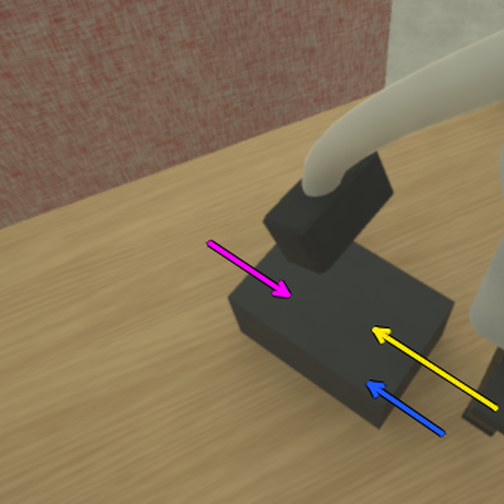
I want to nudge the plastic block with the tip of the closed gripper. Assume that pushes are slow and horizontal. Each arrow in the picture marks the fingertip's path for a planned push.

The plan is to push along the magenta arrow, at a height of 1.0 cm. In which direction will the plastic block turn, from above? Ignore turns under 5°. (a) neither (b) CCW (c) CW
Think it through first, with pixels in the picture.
The push goes from (209, 243) to (287, 294).
In the picture, it goes mostly right.
The center of mass is at (341, 317). Projected to the push's height, it's at (341, 326).
The push's line passes through the center of mass.
Pushing right, through the center of mass, slides it with almost no turn.
Answer: a
